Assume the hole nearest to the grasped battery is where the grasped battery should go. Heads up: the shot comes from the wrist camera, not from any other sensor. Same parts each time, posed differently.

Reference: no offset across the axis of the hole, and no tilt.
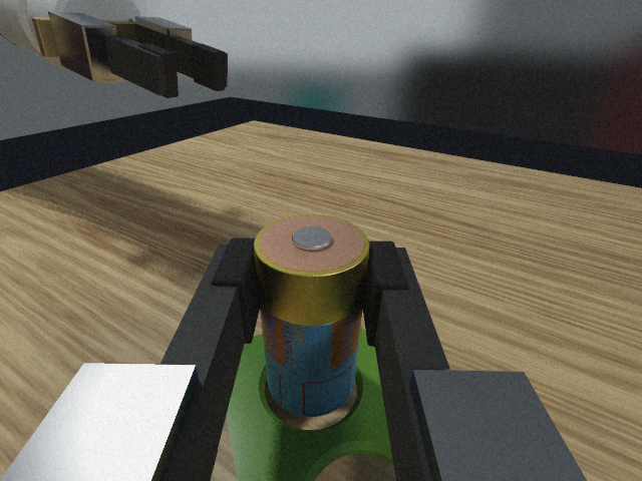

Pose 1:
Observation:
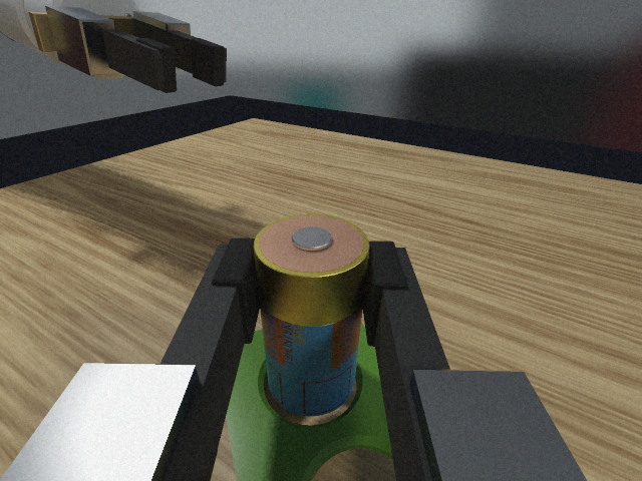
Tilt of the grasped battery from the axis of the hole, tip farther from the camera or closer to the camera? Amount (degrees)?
0°
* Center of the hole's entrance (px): (310, 375)
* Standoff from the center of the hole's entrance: 0.5 mm

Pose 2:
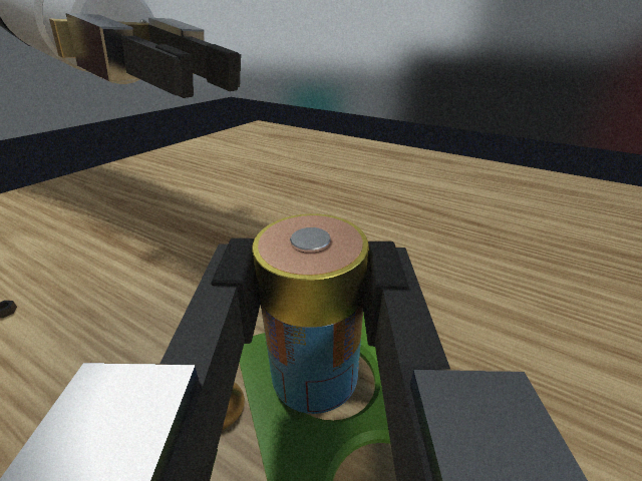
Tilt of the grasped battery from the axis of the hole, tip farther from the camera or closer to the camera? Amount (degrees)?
Farther, 2°
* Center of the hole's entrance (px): (330, 373)
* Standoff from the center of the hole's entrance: 3.3 mm

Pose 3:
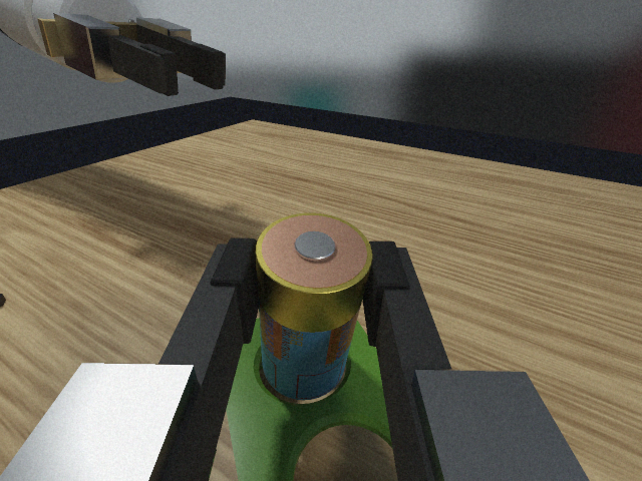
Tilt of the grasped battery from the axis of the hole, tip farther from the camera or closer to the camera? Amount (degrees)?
Farther, 10°
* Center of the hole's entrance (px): (302, 360)
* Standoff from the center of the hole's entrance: 3.4 mm

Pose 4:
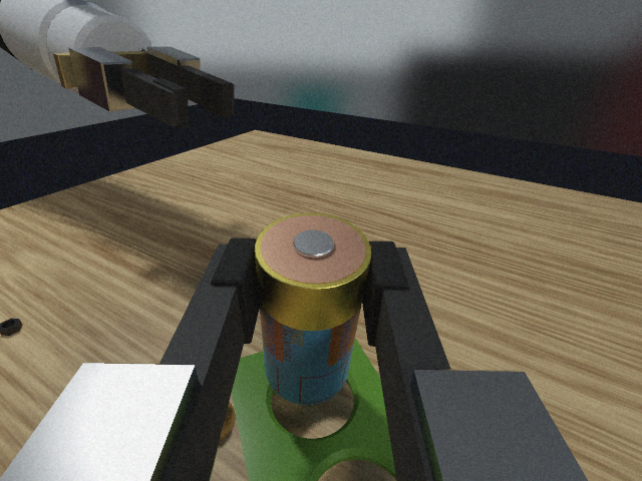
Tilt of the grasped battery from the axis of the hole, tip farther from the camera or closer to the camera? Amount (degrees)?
Farther, 7°
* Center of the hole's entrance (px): (312, 393)
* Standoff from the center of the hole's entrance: 21.4 mm

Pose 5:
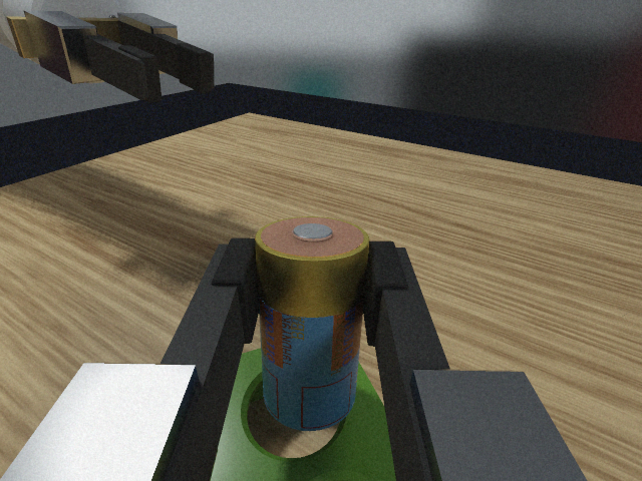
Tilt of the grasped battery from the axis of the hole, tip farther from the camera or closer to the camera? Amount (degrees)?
Closer, 11°
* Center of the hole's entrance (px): (294, 403)
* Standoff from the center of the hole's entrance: 9.7 mm

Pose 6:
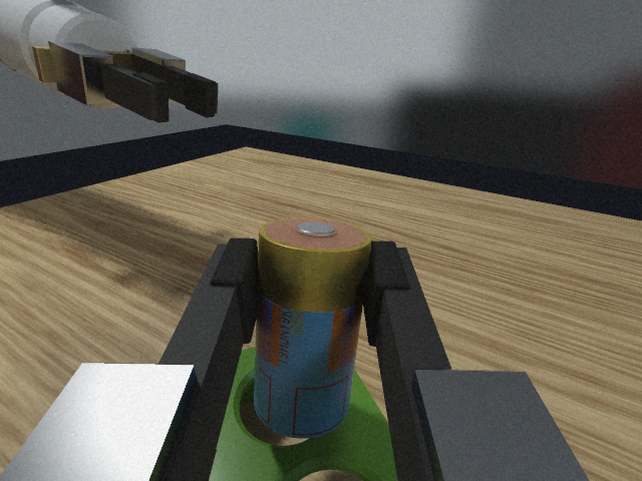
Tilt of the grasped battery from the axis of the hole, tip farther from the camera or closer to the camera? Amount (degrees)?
Closer, 10°
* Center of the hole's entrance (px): (285, 396)
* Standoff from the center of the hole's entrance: 11.5 mm

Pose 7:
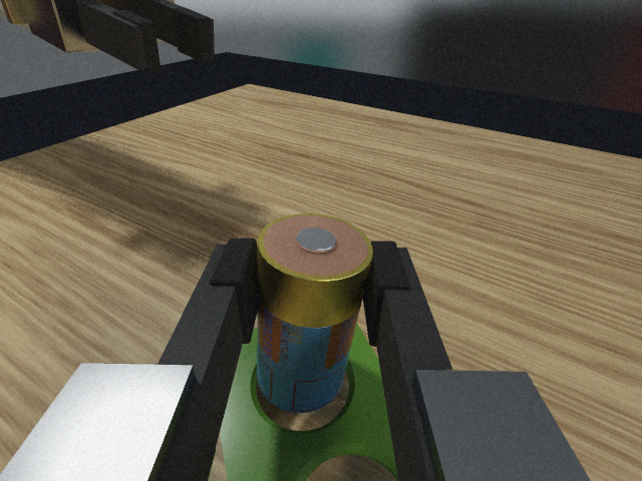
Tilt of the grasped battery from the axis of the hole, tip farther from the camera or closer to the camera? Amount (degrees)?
Closer, 4°
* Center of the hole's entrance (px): (302, 379)
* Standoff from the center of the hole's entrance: 1.8 mm
